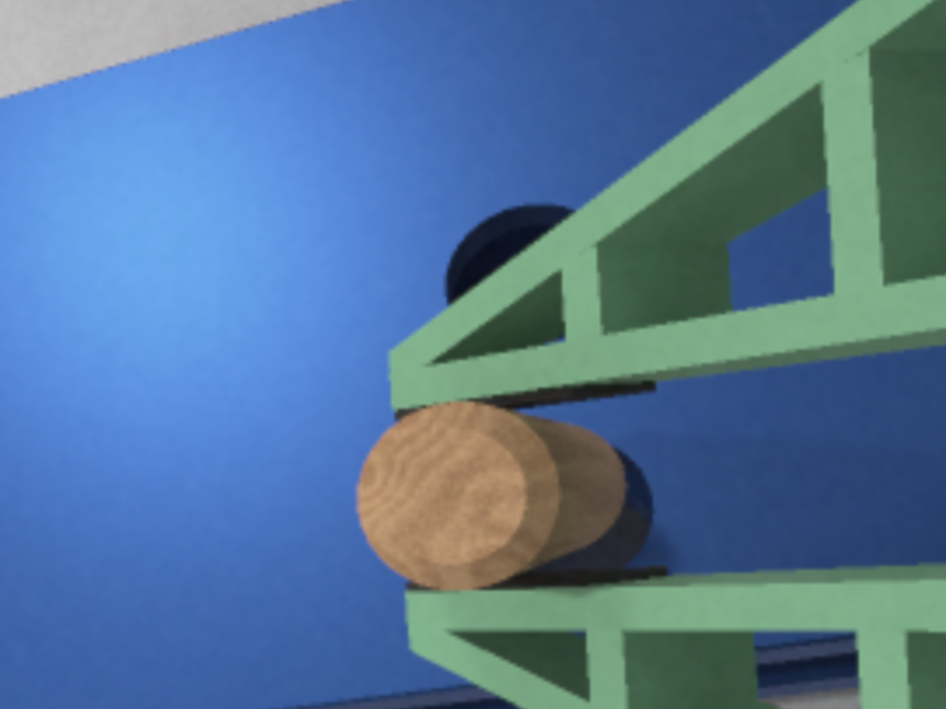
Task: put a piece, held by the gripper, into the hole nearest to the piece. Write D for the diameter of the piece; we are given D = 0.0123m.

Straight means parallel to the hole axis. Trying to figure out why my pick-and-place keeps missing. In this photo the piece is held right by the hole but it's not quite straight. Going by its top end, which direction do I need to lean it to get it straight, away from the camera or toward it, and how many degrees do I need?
Away from the camera, 18°
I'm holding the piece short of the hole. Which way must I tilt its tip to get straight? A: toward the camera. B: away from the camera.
A
